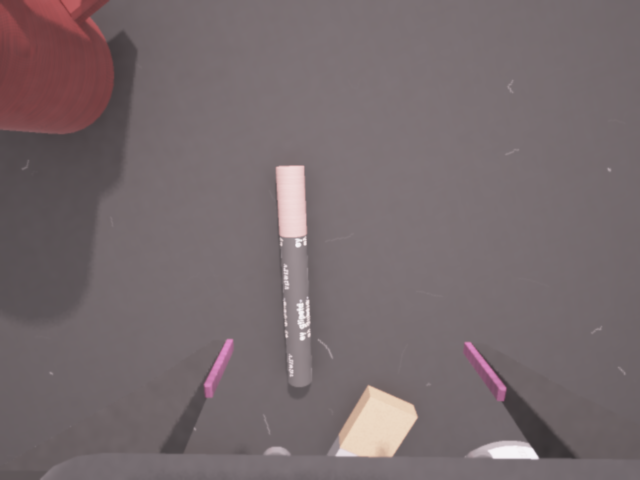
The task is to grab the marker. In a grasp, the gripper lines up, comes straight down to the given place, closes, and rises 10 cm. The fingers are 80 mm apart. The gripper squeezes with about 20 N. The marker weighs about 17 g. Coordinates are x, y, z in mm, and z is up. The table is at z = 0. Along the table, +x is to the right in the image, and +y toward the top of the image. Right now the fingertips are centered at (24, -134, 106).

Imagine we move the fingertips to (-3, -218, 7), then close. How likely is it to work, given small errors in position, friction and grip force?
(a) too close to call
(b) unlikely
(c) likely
a

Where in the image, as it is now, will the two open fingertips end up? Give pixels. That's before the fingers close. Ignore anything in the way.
(236, 380) and (354, 381)

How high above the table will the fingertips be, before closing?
7 mm

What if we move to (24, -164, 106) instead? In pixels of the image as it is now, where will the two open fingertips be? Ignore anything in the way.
(238, 419) and (455, 421)

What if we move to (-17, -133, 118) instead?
(97, 361) and (348, 364)
